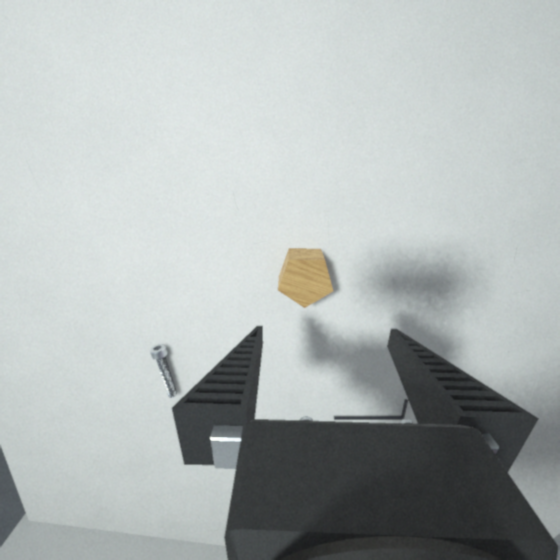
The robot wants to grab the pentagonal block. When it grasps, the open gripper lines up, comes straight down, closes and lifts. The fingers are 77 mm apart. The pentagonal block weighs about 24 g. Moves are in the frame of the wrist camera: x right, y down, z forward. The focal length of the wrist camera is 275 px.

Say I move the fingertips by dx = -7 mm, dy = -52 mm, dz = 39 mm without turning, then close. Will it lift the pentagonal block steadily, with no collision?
No.

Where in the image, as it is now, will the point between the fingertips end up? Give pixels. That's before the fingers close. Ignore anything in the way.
[307, 256]

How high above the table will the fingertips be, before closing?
33 mm
